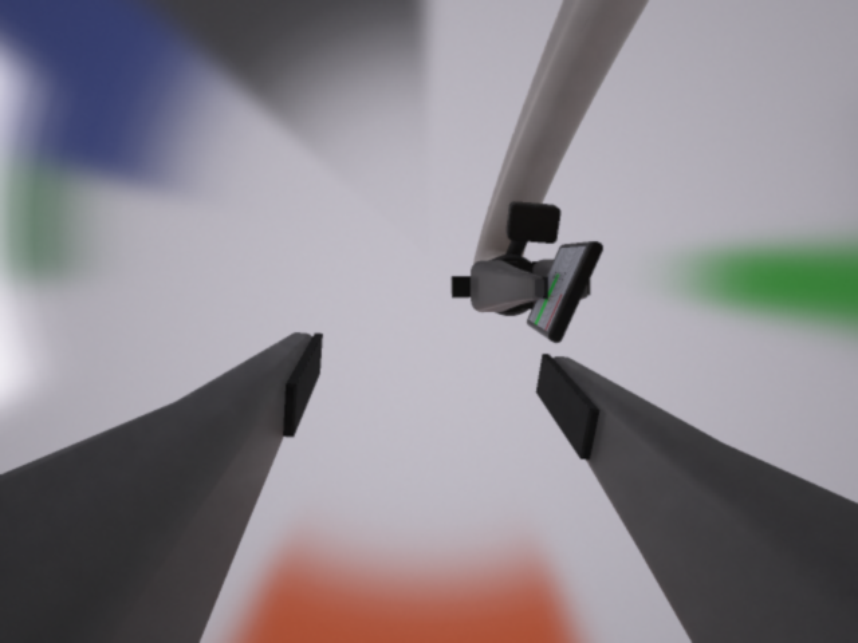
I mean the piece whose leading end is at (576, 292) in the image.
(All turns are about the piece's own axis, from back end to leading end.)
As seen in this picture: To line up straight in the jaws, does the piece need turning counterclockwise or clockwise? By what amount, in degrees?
Counterclockwise, 24 deg
